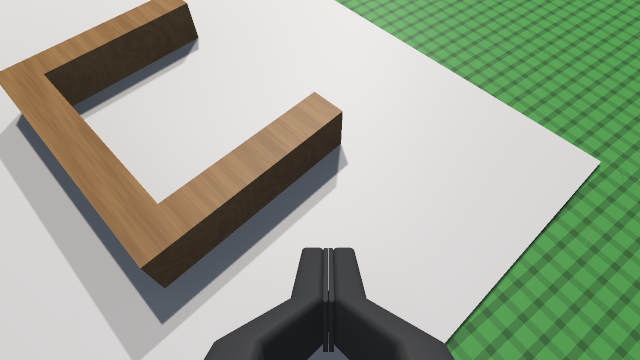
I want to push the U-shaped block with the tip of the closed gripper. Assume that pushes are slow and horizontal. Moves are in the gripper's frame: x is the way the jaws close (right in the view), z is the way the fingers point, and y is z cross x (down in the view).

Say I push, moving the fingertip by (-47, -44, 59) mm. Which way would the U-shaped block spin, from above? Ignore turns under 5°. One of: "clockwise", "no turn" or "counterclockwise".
counterclockwise
